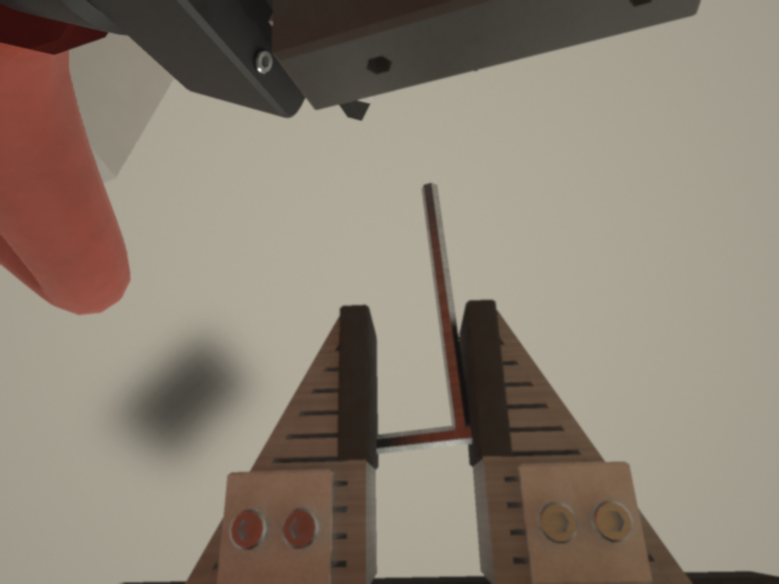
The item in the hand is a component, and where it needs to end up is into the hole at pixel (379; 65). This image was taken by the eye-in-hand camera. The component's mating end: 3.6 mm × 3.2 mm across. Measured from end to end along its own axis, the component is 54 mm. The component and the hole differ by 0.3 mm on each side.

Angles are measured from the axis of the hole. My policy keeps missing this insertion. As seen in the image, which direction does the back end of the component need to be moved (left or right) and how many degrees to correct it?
Left, 2 degrees
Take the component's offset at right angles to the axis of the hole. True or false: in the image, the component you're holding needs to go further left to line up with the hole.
True
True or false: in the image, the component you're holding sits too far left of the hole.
False
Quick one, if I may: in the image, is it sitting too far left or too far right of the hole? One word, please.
right
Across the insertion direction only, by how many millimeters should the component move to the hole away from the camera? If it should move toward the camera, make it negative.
-33.2 mm
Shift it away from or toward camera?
Toward
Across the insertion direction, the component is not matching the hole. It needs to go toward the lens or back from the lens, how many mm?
Toward the lens, 33.2 mm.
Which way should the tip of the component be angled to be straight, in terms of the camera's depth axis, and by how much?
Toward the camera, 3°
